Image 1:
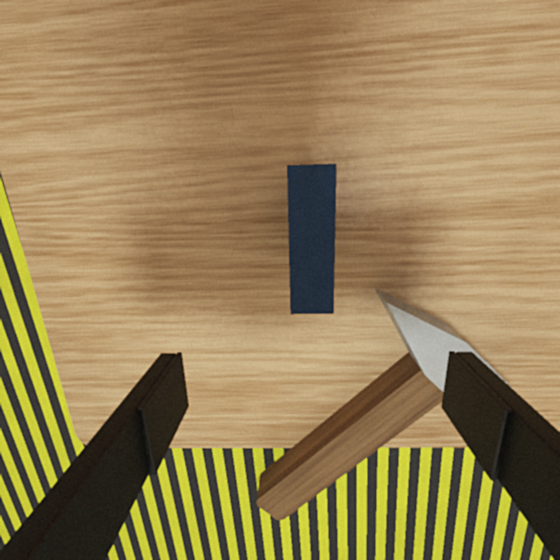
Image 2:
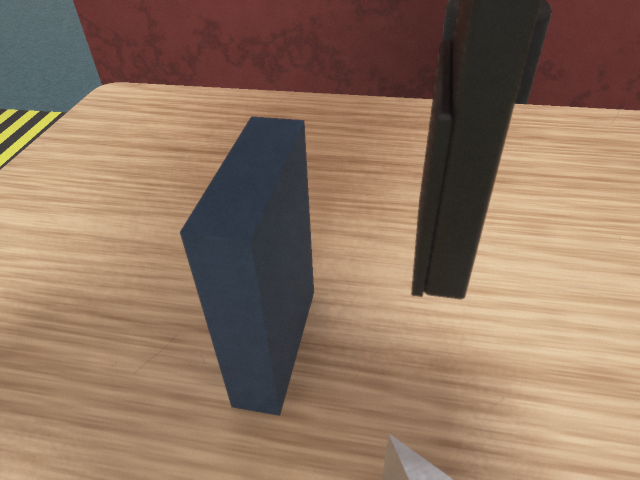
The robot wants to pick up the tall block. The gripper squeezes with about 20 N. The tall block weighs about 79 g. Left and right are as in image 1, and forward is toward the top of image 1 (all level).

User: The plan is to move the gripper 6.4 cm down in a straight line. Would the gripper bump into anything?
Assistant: No
